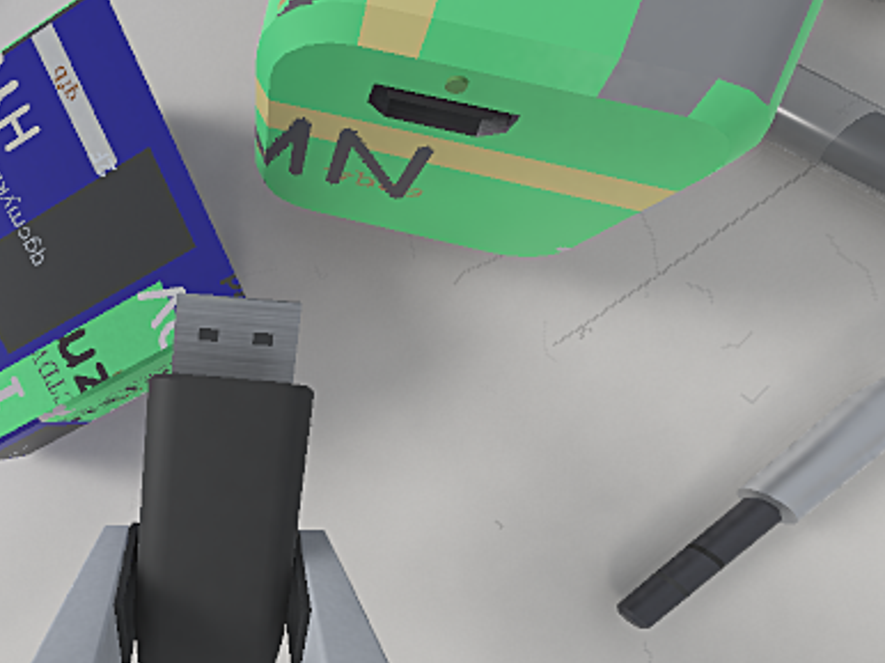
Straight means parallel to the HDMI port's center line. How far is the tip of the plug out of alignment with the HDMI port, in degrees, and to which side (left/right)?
9.5 degrees, left
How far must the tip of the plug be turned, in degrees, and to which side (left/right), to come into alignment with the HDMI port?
9.5 degrees, right
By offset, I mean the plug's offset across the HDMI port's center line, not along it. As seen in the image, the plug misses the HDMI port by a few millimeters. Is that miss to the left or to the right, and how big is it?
To the left, 15.5 mm
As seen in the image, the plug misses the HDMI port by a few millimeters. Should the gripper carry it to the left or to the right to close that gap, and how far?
To the right, 15.5 mm
